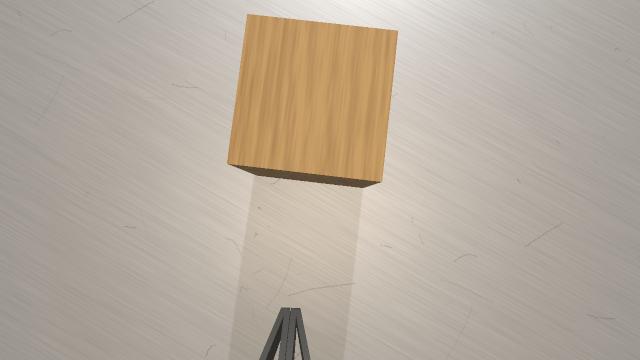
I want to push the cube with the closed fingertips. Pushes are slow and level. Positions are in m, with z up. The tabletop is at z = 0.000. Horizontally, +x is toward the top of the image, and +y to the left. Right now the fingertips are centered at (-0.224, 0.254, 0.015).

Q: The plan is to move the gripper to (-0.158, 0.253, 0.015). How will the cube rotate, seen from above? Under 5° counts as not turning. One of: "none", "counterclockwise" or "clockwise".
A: clockwise

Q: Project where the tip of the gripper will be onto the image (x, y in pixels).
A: (293, 131)
